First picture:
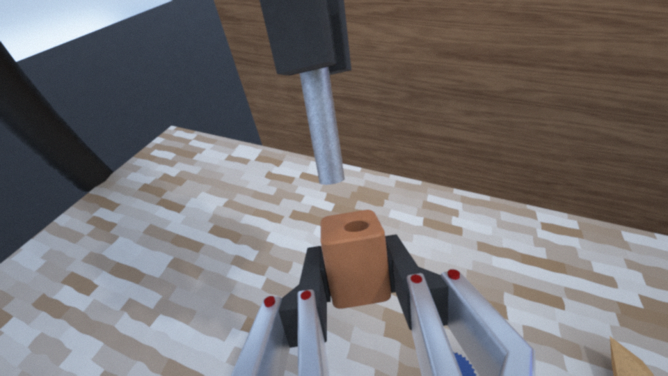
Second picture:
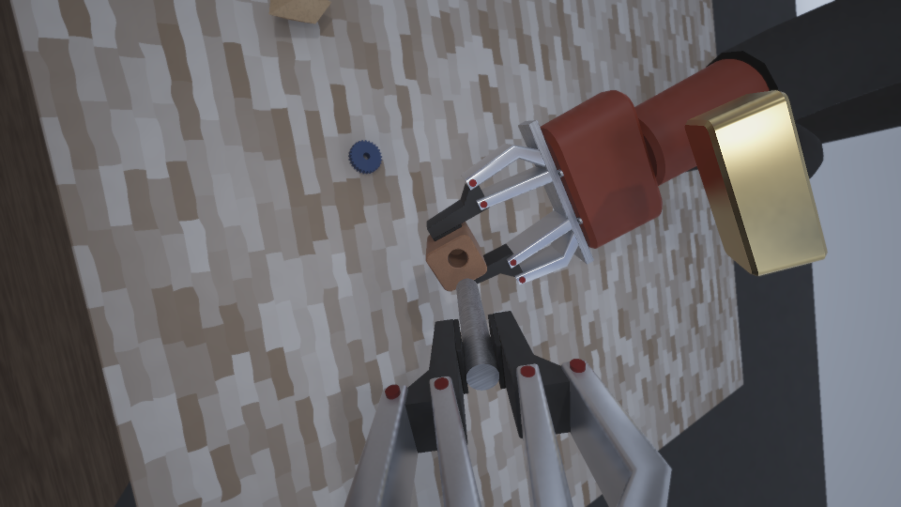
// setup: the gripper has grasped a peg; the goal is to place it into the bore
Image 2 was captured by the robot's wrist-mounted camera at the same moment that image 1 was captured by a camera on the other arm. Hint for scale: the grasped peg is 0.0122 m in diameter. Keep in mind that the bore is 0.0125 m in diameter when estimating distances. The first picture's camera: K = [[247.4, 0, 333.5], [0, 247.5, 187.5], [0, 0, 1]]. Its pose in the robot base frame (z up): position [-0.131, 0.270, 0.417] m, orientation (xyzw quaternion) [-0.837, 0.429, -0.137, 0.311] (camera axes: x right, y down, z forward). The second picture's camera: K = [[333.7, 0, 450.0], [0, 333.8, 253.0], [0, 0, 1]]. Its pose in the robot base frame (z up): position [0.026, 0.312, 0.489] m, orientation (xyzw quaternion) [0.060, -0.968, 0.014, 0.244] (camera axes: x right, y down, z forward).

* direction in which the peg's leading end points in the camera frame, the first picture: [0.15, 0.94, 0.30]

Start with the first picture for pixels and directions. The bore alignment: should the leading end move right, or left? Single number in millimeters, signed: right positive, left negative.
+8.3

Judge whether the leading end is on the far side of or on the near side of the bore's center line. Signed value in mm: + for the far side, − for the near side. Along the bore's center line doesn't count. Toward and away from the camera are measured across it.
+0.2
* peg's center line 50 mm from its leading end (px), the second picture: (477, 344)
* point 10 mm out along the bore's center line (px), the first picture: (353, 206)
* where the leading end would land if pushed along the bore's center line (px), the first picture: (339, 227)
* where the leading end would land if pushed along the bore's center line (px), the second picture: (463, 269)
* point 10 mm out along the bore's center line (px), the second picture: (458, 265)
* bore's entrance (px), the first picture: (356, 225)
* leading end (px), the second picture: (467, 288)
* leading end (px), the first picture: (332, 180)
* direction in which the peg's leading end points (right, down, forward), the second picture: [-0.04, -0.37, 0.93]
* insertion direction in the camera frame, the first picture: [0.15, 0.94, 0.30]
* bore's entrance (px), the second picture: (457, 258)
